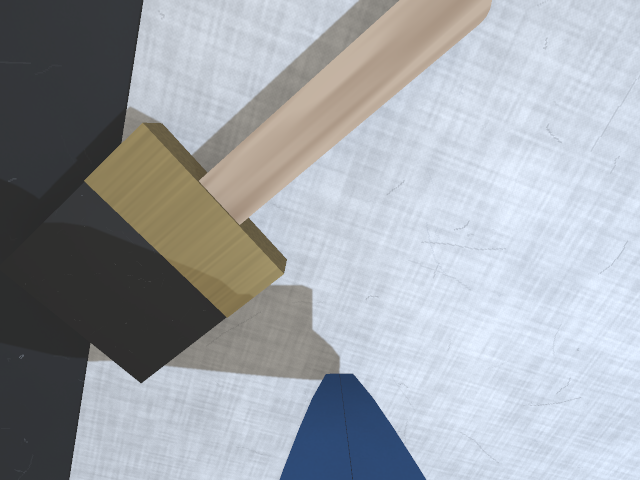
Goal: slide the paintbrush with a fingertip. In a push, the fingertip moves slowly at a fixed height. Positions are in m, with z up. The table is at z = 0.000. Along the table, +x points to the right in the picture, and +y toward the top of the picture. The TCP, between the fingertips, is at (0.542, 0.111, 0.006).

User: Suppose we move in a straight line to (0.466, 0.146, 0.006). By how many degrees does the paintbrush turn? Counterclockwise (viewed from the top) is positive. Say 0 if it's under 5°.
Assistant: -21
